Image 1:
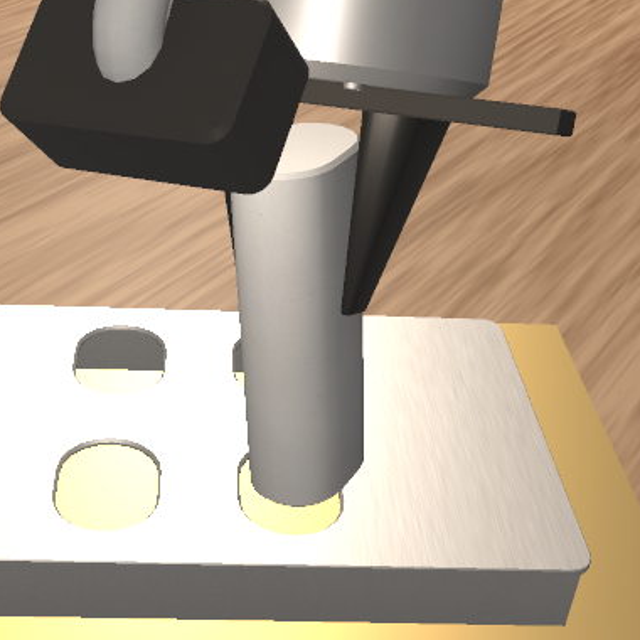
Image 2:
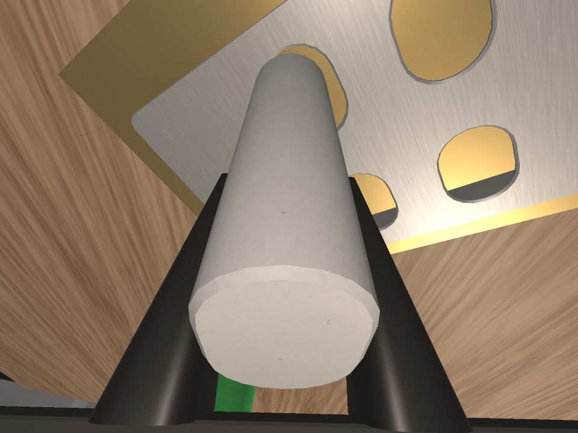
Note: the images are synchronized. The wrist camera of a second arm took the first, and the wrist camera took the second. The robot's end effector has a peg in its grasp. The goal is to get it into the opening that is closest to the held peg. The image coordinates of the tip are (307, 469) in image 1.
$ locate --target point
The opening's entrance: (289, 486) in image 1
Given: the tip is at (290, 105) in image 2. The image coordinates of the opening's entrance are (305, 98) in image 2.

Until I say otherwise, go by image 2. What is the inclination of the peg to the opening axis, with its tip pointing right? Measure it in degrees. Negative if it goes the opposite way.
-7

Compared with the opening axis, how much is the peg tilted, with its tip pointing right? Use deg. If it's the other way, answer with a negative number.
-7

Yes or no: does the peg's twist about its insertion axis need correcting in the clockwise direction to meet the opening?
No

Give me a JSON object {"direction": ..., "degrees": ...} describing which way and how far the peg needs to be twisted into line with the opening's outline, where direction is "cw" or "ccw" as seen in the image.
{"direction": "ccw", "degrees": 33}

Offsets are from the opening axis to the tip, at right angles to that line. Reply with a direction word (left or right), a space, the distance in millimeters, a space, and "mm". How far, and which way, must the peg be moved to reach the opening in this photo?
right 5 mm

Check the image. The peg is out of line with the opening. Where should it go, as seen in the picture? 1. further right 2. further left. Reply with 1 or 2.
1
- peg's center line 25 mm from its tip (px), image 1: (305, 397)
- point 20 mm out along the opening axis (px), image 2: (300, 117)
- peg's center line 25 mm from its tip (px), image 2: (289, 133)
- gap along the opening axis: 9 mm
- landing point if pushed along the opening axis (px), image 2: (293, 97)
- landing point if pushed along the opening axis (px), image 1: (305, 493)
